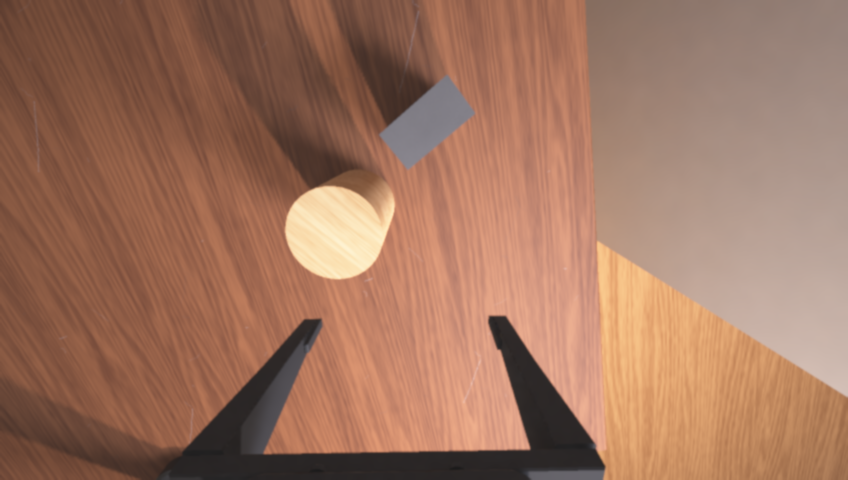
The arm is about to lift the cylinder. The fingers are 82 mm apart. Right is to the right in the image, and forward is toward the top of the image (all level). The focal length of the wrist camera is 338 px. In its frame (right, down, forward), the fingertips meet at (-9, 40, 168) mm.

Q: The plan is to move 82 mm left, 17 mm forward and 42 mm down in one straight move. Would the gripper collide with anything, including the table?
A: No.
